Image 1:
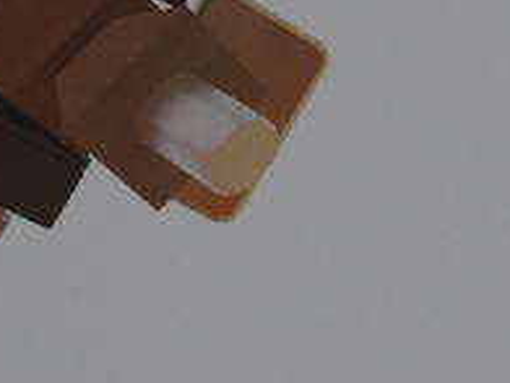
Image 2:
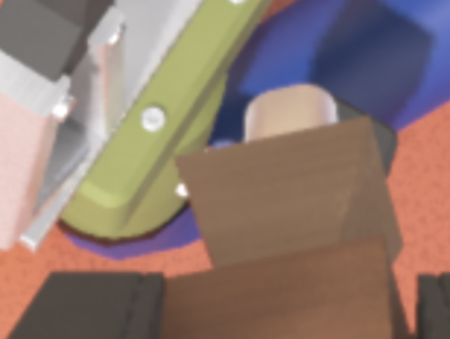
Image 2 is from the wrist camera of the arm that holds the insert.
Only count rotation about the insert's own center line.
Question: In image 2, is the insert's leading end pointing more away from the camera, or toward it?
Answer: Away
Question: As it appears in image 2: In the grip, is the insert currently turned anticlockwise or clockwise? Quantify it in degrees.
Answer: 14° anticlockwise
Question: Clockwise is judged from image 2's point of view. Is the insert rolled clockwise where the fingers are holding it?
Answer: No
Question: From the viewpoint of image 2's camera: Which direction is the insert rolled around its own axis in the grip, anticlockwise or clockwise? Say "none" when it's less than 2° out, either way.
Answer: Anticlockwise
